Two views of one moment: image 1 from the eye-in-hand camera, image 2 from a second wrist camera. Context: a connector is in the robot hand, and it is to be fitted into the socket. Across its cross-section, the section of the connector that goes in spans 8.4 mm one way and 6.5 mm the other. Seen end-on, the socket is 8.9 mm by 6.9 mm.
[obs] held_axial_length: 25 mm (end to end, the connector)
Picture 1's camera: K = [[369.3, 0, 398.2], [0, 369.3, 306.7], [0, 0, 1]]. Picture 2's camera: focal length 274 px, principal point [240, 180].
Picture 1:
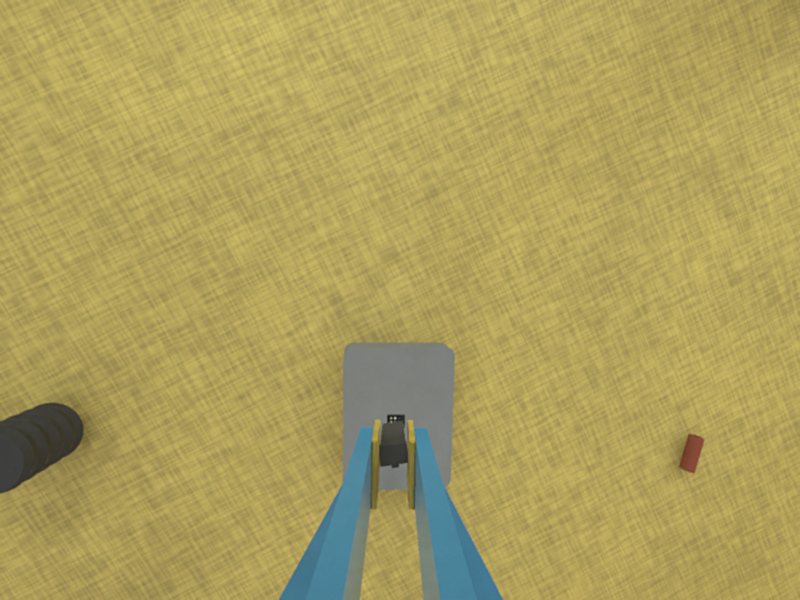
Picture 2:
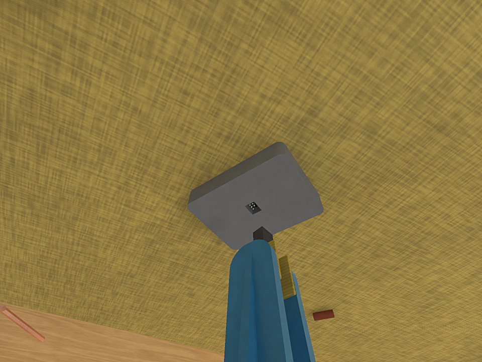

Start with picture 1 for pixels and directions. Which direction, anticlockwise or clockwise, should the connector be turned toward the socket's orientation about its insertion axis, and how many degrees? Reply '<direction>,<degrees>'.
clockwise,9.0
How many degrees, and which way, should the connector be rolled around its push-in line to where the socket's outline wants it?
9.0° clockwise.
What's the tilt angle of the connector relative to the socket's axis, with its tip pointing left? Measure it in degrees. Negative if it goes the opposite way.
-4.1
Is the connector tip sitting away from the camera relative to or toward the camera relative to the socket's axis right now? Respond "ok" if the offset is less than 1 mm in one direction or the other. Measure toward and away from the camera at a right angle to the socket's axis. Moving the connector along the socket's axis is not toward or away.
toward
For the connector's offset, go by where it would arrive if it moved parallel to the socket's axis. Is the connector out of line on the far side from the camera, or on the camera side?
On the camera side, 8.3 mm.
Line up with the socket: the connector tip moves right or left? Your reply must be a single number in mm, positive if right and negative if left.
+1.8
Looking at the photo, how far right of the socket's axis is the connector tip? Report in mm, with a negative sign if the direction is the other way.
-1.8
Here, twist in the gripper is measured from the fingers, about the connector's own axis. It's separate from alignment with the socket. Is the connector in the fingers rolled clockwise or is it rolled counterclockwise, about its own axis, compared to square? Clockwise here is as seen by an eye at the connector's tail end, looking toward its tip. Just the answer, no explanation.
counterclockwise
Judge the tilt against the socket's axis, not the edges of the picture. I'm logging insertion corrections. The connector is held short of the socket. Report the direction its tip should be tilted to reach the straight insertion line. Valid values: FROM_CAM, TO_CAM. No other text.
TO_CAM
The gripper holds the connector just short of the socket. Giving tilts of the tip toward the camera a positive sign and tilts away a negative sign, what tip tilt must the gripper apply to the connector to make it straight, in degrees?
+5.7°
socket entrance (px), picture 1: [396, 421]
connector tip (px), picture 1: [393, 429]
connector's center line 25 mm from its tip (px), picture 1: [393, 454]
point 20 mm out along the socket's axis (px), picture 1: [400, 439]
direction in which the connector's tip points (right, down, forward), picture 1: [-0.01, -0.01, 1.00]
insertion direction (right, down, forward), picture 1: [-0.10, -0.09, 0.99]
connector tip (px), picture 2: [262, 233]
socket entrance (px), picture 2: [253, 208]
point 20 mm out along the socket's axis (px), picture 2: [254, 232]
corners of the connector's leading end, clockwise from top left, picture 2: [252, 232], [262, 225], [272, 234], [263, 240]
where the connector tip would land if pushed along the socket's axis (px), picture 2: [260, 199]
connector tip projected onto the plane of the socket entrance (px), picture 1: [388, 406]
